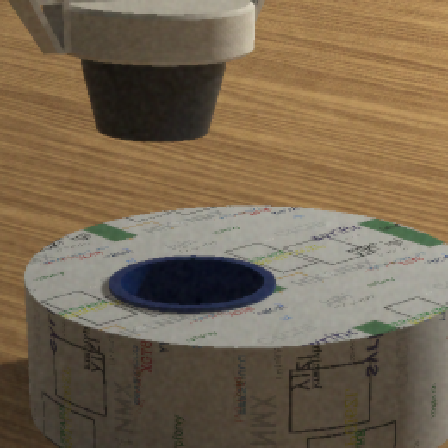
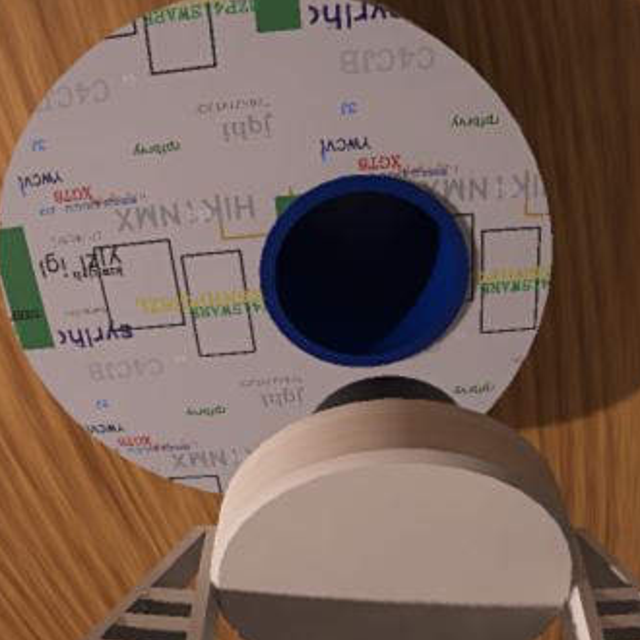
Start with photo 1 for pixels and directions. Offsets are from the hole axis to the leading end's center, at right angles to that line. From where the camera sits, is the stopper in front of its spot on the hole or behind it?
behind
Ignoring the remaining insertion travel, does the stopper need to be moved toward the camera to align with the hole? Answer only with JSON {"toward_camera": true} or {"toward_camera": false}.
{"toward_camera": true}
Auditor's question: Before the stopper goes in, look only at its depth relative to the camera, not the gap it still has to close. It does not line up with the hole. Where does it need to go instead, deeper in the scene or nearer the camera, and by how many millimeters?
Nearer the camera, 8.8 mm
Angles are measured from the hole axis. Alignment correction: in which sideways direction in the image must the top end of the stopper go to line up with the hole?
Left
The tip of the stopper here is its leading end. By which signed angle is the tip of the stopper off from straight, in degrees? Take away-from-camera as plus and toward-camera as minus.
-2°
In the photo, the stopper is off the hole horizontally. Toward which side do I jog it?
The right side
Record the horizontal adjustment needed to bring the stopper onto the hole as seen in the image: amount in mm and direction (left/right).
7.8 mm right
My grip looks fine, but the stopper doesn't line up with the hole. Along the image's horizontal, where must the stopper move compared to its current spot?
To the right of it.
